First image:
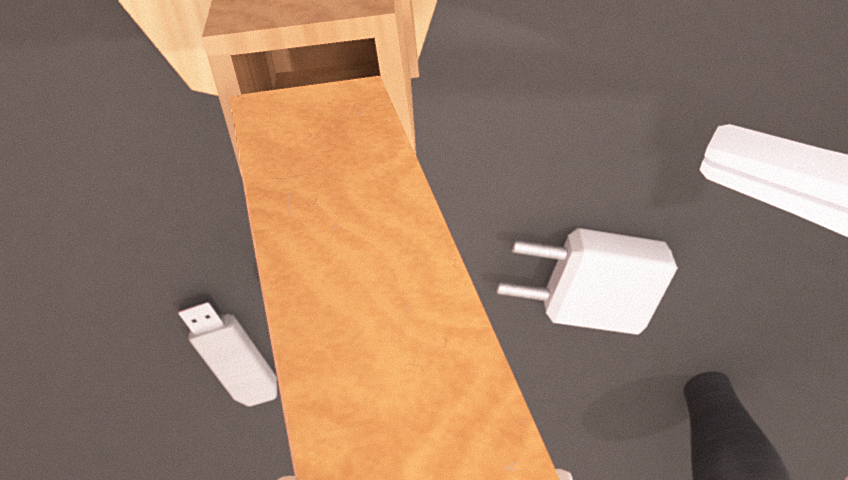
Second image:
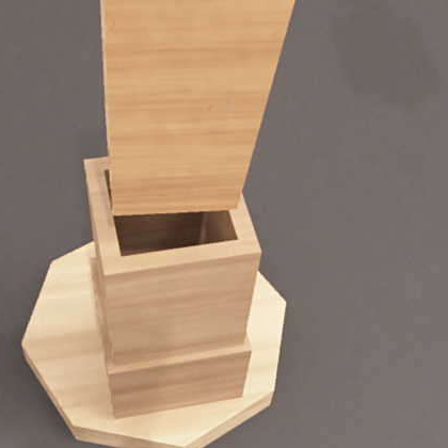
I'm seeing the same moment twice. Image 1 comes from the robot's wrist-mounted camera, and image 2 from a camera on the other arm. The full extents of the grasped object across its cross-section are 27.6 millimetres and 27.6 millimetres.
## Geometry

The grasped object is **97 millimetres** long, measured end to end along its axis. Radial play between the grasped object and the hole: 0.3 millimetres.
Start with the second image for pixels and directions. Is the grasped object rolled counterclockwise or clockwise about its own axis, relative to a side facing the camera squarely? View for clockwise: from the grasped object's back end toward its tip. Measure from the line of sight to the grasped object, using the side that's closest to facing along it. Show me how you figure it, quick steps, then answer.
Across its tip, its midline runs from (108, 162) to (229, 157)
Square to the camera, that would run from (109, 153) to (229, 165)
So it's rolled about 10° counterclockwise
Answer: Counterclockwise
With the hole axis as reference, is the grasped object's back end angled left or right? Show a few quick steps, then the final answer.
Tip at (169, 159)
30 mm back along its center line: (178, 69)
If it were straight, that would be at (171, 46)
The difference has a component of 7.1 px right
At about 5.24 px/mm, that's 7.1 / 5.24 = 1.4 mm
Its back end leans asin(1.4 / 30) = 3° that way, so its tip points left
Answer: Right
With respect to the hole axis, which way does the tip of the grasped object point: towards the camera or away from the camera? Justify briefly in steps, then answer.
Tip at (169, 159)
30 mm back along its center line: (178, 69)
If it were straight, that would be at (171, 46)
The difference has a component of 19.5 px towards the camera
At about 3.36 px/mm, that's 19.5 / 3.36 = 5.8 mm
Its back end leans asin(5.8 / 30) = 11° that way, so its tip points away from the camera
Answer: Away
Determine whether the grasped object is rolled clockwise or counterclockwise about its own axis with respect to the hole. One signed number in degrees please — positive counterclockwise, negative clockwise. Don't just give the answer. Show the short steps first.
Across its tip, its midline runs from (108, 162) to (229, 157)
Matched to the hole, that would run from (109, 167) to (228, 152)
So it's rolled about 6° clockwise
Answer: -6
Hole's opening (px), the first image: (315, 108)
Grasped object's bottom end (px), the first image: (312, 150)
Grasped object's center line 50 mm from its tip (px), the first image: (363, 324)
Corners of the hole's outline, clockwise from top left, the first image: (230, 55), (374, 37), (393, 157), (262, 172)
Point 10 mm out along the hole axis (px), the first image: (313, 135)
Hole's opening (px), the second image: (168, 203)
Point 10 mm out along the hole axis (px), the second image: (169, 174)
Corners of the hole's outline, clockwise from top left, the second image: (103, 170), (211, 156), (238, 239), (120, 256)
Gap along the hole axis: 14.9 mm
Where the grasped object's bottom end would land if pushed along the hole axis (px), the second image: (169, 203)
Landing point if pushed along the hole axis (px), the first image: (315, 108)
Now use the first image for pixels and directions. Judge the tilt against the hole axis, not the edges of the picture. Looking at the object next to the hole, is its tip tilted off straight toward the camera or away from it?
Its tip is tilted off away from the camera.
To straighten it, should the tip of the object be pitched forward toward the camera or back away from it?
The tip should be pitched forward toward the camera.
